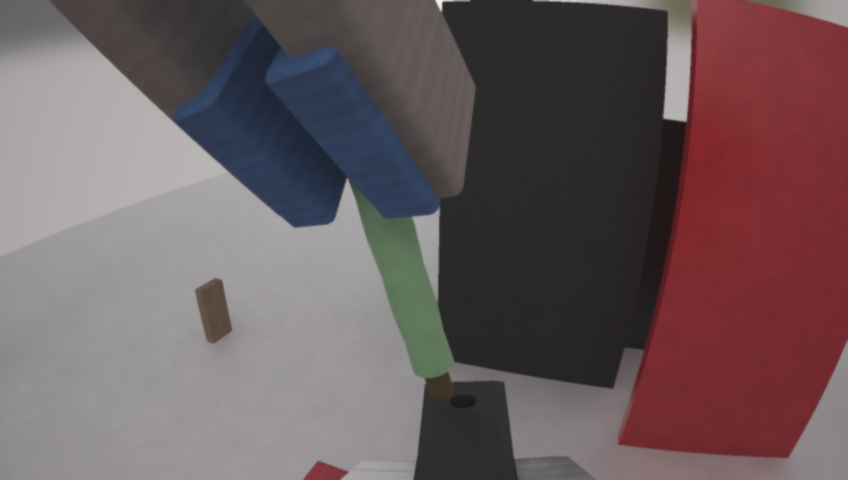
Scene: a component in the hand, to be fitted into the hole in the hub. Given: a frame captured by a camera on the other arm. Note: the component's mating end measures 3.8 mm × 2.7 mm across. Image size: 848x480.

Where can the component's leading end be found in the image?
(443, 395)
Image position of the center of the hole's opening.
(463, 400)
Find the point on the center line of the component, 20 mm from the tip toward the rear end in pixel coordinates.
(409, 292)
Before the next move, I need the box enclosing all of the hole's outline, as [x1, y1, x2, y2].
[450, 394, 476, 407]
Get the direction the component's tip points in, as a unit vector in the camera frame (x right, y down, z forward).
[0.25, 0.88, 0.42]
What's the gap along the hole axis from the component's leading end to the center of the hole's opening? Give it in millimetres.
2.4 mm
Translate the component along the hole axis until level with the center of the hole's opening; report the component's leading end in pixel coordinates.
(443, 406)
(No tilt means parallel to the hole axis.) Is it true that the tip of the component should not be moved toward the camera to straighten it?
No
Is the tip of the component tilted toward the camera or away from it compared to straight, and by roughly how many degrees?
Away from the camera, 5°
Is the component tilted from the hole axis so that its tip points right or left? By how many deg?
11 degrees right
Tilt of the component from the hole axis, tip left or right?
Right
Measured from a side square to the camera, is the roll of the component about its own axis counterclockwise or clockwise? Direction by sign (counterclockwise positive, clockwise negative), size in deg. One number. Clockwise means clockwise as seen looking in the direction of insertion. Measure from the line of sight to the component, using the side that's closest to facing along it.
-14
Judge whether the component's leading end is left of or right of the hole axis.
Left
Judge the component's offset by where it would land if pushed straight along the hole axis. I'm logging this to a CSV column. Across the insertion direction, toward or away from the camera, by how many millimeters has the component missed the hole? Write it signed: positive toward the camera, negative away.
1.3
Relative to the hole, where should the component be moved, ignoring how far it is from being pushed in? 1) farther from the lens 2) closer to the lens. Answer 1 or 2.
1
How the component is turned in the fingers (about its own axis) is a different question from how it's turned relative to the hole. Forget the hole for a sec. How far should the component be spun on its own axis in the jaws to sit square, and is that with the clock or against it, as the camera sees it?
17 degrees with the clock
